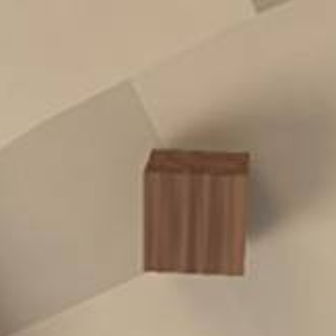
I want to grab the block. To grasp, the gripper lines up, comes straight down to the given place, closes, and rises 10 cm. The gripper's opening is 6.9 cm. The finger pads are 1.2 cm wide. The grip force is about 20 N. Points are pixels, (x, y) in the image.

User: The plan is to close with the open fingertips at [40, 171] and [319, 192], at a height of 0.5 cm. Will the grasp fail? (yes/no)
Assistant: no
